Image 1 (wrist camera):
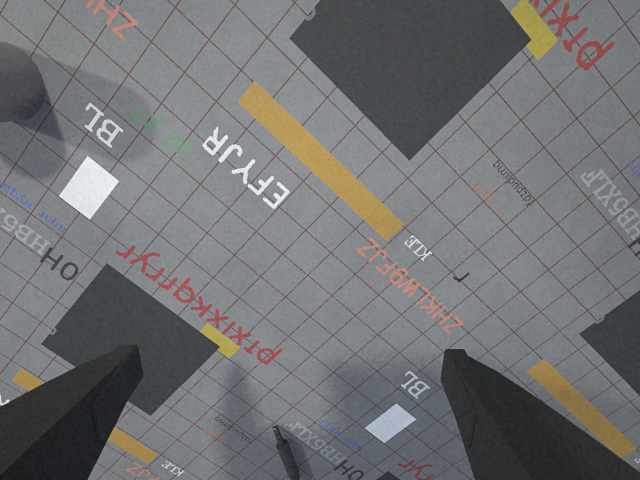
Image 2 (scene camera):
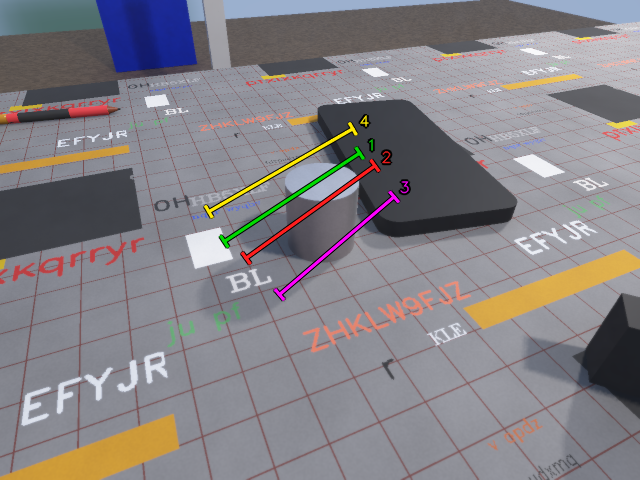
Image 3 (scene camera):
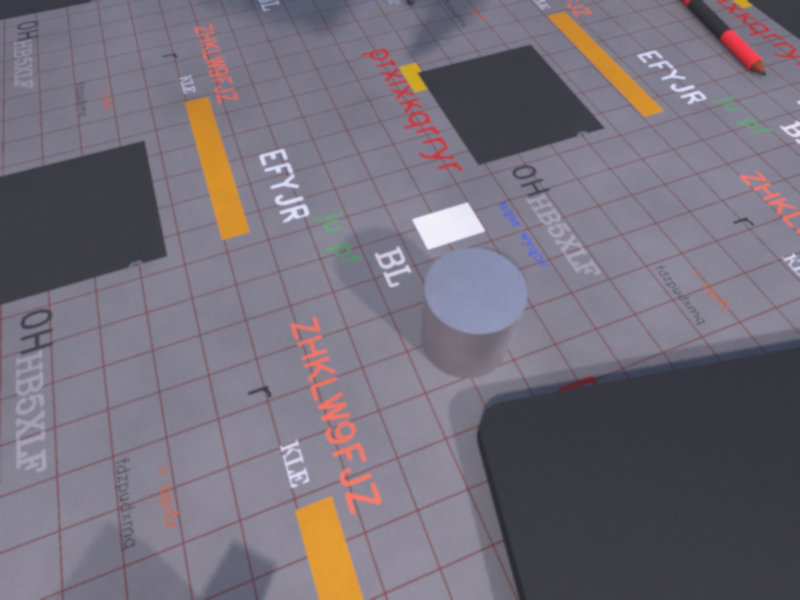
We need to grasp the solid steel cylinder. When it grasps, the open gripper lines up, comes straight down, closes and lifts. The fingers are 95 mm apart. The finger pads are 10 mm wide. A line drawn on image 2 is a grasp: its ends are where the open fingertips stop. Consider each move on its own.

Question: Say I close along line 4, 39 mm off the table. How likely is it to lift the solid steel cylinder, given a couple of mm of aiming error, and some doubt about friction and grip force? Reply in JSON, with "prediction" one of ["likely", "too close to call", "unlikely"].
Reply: {"prediction": "unlikely"}

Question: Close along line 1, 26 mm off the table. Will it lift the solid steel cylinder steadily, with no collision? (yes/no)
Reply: yes

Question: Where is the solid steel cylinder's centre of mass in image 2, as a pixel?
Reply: [321, 212]
